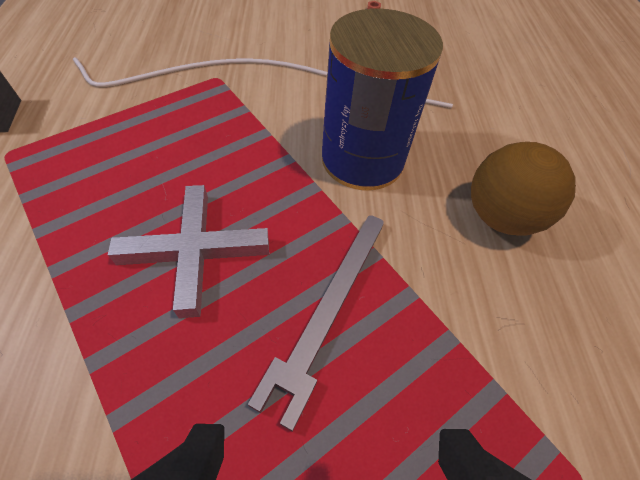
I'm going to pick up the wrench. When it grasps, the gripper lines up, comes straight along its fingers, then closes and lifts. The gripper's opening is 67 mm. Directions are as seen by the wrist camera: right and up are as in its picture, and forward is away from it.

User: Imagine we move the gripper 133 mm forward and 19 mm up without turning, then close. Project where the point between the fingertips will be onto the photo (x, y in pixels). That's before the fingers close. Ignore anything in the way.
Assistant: [326, 308]

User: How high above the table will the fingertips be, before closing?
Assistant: 11 mm

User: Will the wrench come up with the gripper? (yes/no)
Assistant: no

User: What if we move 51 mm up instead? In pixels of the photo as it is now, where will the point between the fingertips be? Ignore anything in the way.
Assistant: [332, 280]

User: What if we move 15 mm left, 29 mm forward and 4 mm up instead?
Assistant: [291, 394]
